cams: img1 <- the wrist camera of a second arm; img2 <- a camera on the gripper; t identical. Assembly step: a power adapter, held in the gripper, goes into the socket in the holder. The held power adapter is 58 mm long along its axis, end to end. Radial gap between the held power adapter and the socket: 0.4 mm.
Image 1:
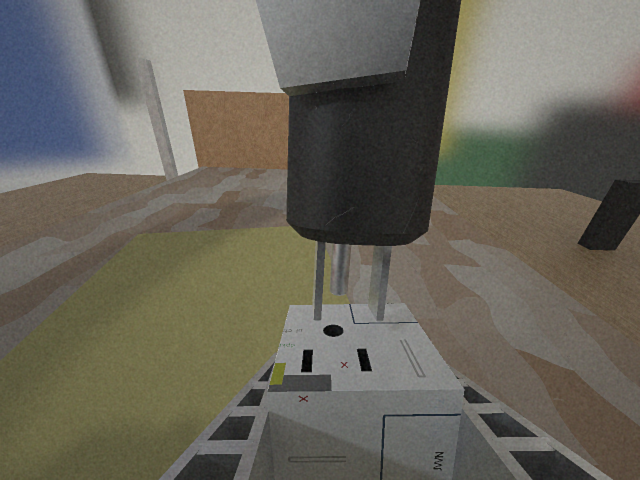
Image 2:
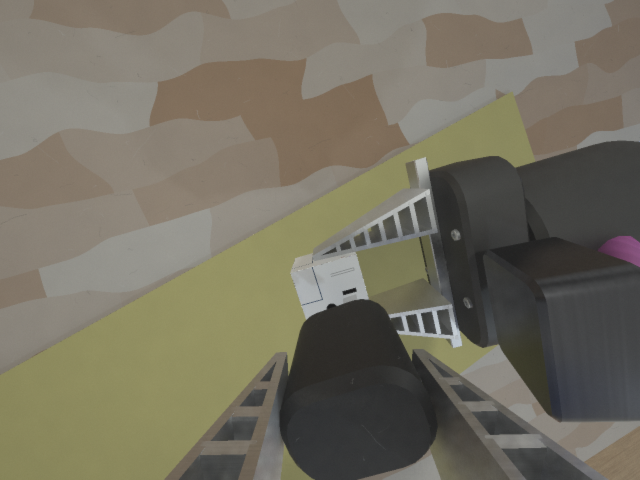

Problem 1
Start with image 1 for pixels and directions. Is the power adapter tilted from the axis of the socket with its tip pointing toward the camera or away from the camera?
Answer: Toward
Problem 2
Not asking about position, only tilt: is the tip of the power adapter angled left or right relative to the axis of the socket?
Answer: Left
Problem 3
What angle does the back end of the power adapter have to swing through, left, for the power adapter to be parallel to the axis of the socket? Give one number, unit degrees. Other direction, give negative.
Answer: 4
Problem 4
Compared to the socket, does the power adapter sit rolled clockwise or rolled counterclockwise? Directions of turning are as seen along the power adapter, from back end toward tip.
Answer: Counterclockwise
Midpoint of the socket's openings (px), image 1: (334, 344)
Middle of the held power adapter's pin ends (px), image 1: (342, 303)
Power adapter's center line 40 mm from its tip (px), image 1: (356, 119)
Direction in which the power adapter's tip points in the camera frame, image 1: [-0.05, 0.98, 0.20]
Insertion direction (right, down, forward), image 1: [0.02, 0.97, 0.23]
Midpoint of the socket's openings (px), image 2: (343, 305)
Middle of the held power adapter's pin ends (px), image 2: (344, 313)
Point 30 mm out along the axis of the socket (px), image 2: (350, 343)
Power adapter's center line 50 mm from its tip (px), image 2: (354, 404)
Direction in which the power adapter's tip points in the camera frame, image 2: [0.05, -0.15, 0.99]
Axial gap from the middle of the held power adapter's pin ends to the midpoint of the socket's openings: 1.11 cm
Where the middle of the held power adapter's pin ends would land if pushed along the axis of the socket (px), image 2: (341, 302)
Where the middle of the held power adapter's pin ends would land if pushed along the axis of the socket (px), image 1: (342, 344)
